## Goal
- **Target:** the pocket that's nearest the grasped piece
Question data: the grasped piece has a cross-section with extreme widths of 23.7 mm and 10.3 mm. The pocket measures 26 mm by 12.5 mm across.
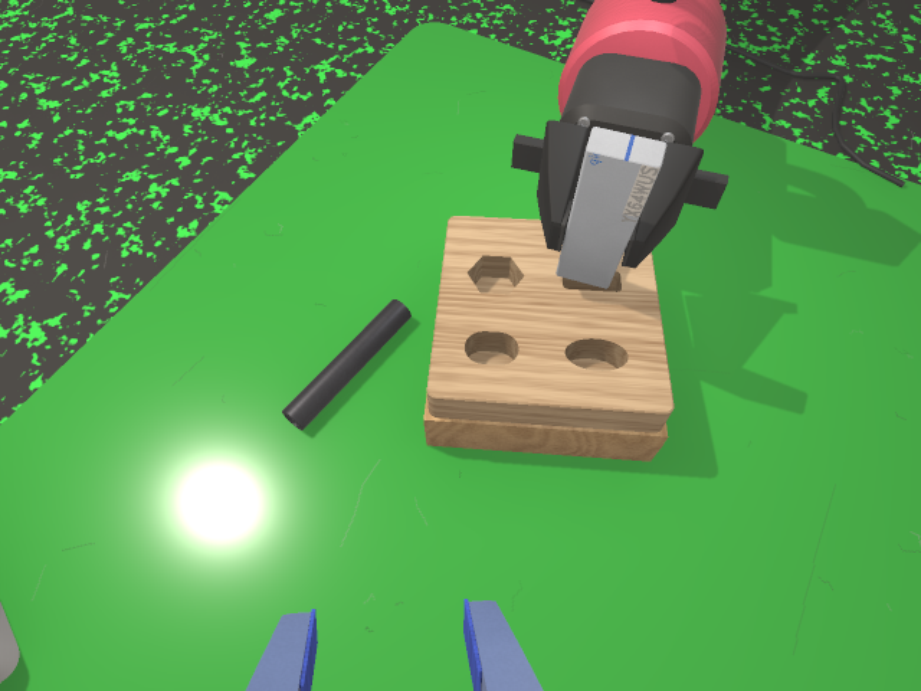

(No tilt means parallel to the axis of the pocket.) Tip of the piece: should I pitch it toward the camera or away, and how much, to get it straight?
Toward, 14.1°
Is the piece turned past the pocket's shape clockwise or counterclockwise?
clockwise
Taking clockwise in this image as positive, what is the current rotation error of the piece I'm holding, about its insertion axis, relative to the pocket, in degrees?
+13.8°
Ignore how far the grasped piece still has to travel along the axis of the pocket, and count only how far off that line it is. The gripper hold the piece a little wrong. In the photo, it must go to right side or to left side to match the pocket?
Right side
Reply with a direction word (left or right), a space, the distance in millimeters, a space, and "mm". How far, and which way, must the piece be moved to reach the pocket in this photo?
right 4.0 mm
